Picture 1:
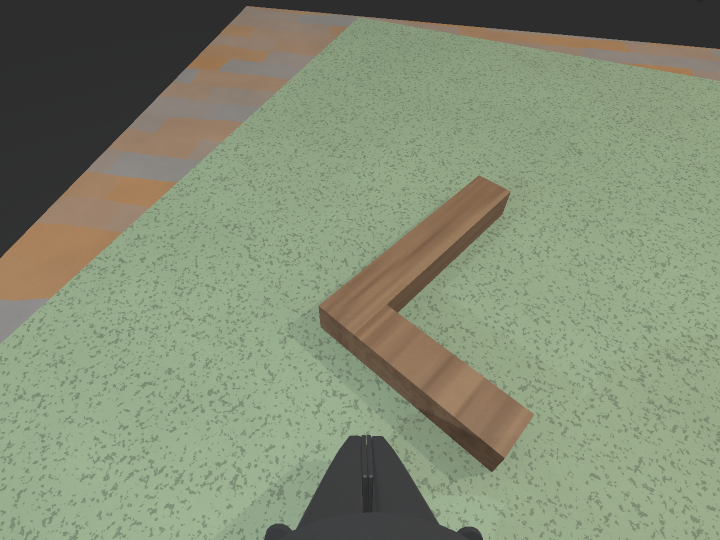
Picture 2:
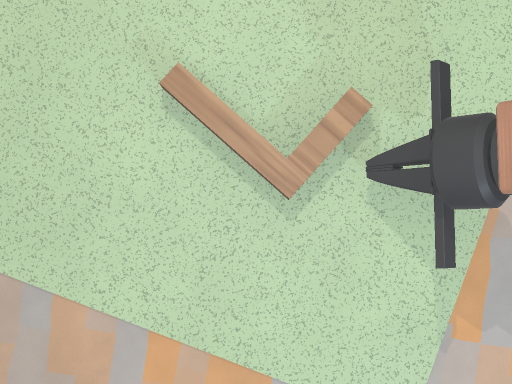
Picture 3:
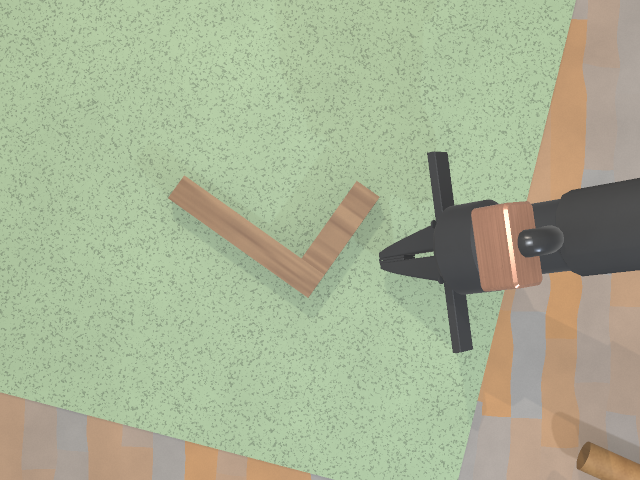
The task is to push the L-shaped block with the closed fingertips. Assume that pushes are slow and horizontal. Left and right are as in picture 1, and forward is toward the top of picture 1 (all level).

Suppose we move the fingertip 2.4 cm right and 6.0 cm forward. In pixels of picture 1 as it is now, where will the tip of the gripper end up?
(423, 299)

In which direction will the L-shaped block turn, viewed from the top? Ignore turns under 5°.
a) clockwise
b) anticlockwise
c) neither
c

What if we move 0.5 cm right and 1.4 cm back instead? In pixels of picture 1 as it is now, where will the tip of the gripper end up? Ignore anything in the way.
(384, 506)
